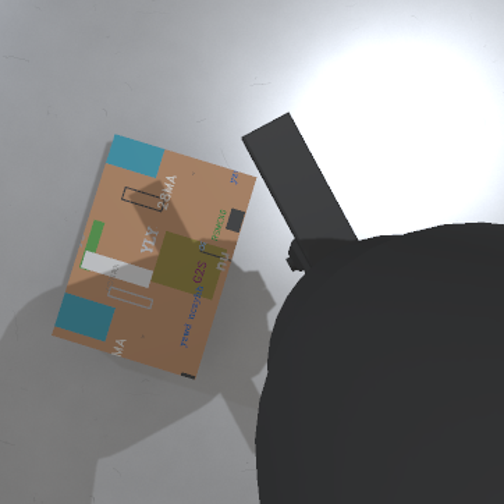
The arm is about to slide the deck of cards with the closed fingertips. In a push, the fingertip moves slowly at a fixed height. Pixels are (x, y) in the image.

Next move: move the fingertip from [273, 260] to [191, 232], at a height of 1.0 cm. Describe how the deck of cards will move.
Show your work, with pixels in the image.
In the image, it goes mostly left.
The center of mass is at [157, 253].
The push's line passes above the center of mass.
Pushing left, above the center of mass, turns it counterclockwise.
Answer: It slides, and turns counterclockwise by about 25° (seen from above).
